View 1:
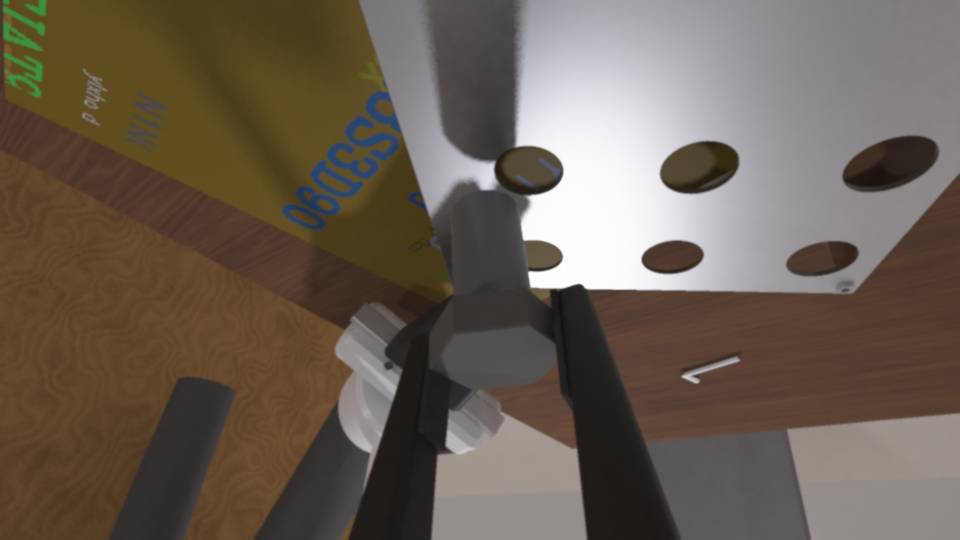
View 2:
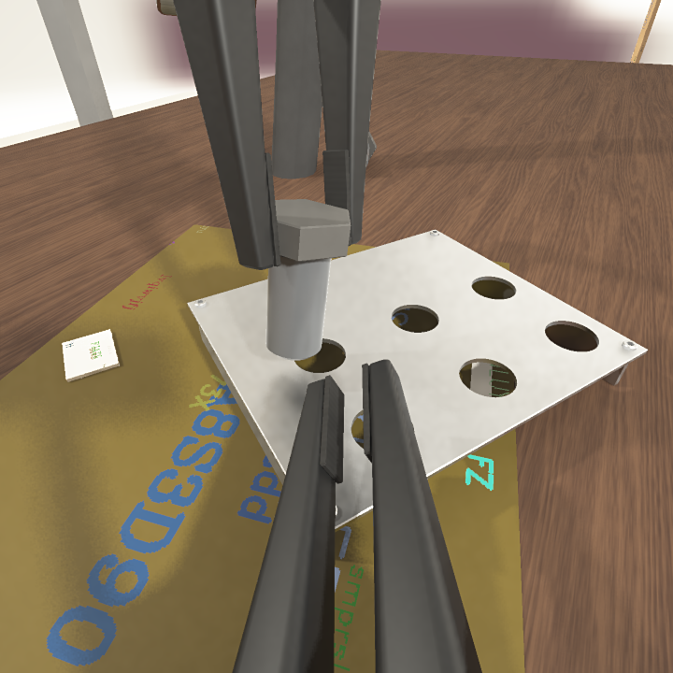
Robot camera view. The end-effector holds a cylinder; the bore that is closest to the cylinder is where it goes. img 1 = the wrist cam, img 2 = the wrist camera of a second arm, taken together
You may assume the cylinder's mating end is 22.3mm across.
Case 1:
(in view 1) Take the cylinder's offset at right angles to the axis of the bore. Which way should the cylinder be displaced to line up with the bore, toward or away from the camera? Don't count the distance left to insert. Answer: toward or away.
toward

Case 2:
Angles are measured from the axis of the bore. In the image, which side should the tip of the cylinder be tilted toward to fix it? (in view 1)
Right

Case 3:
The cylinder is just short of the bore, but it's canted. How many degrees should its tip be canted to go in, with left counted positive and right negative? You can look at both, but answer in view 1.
-9°

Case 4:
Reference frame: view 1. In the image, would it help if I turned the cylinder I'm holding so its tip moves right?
Yes

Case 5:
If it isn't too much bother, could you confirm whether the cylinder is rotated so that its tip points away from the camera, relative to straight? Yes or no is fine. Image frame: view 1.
Yes

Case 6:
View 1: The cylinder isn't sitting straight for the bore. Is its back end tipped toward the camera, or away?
Toward

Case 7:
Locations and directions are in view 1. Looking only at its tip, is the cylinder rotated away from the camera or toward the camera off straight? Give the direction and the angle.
Away from the camera, 5°

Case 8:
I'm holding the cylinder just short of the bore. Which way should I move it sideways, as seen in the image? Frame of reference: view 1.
Right.

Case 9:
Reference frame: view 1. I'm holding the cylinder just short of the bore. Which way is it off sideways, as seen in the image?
Left.

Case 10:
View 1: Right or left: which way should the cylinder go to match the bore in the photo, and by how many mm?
Right, 13 mm
